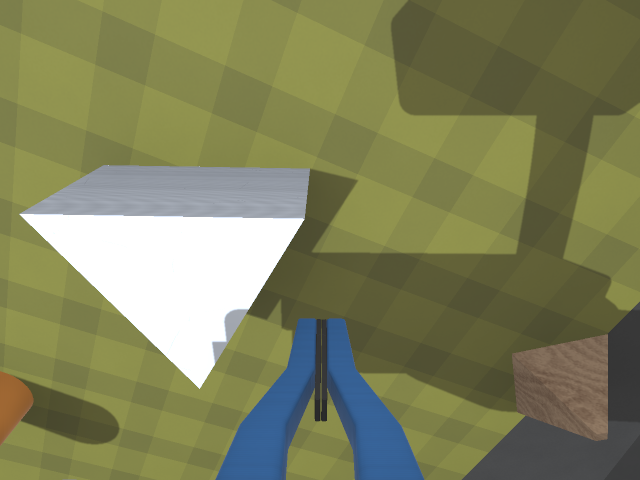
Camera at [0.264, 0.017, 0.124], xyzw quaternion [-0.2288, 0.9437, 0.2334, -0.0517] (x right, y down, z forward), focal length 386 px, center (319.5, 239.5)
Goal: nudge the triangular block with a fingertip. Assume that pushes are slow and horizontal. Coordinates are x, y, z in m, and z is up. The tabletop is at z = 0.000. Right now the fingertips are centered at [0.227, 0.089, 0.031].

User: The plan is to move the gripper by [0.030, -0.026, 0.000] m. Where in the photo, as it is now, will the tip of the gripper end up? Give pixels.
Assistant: [265, 221]

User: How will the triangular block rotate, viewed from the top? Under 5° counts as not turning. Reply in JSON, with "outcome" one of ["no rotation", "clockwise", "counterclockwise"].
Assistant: {"outcome": "counterclockwise"}
